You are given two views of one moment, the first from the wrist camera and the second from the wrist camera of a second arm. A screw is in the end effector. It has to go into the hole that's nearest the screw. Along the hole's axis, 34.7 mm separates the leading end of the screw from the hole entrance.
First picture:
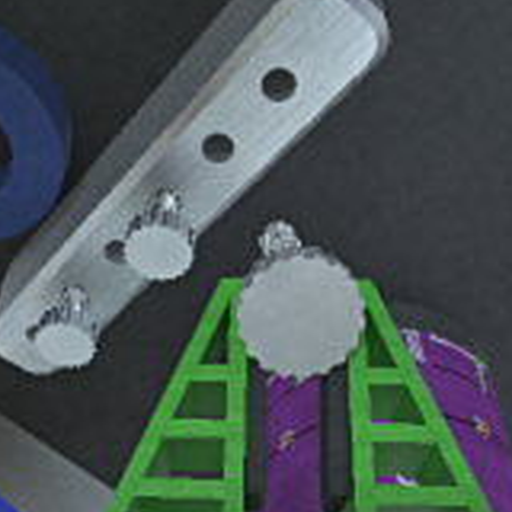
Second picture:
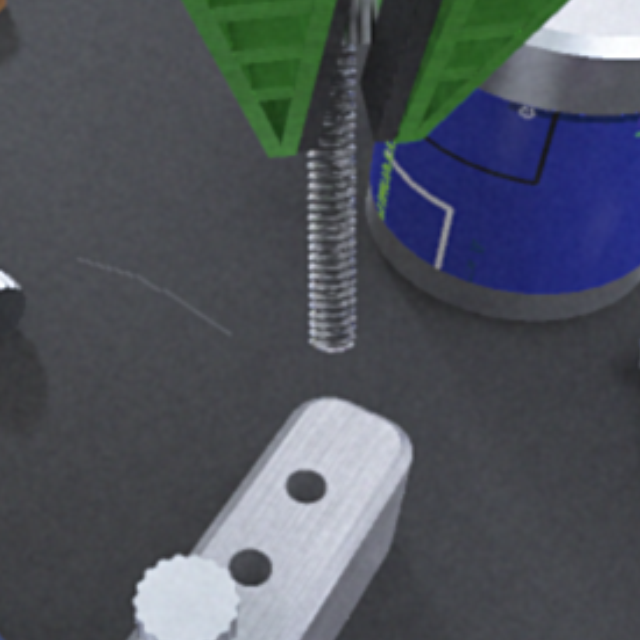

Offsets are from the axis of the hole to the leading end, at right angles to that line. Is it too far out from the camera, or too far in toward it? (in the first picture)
Too far out from the camera, 4.5 mm.
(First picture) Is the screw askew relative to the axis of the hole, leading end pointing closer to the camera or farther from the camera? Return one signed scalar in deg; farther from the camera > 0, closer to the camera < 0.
+26
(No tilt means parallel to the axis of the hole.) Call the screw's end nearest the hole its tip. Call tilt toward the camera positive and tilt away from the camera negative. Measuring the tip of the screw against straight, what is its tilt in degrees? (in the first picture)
-26°
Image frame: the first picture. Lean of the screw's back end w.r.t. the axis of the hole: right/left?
Right
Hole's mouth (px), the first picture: [278, 85]
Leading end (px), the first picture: [278, 239]
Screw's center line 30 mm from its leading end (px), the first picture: [294, 297]
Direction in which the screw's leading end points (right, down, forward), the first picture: [0.04, -0.39, 0.92]
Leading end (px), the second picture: [332, 343]
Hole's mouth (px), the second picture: [306, 486]
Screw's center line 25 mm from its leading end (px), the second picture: [331, 115]
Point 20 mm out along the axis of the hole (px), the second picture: [317, 395]
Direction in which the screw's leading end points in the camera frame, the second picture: [0.05, 0.89, 0.46]
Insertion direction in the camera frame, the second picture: [-0.01, 0.60, 0.80]
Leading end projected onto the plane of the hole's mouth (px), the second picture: [310, 514]
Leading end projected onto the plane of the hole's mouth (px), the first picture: [275, 111]
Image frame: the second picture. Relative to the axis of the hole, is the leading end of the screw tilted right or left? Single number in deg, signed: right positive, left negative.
+7
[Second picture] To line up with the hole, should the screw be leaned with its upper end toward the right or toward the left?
Its upper end should be leaned toward the right.
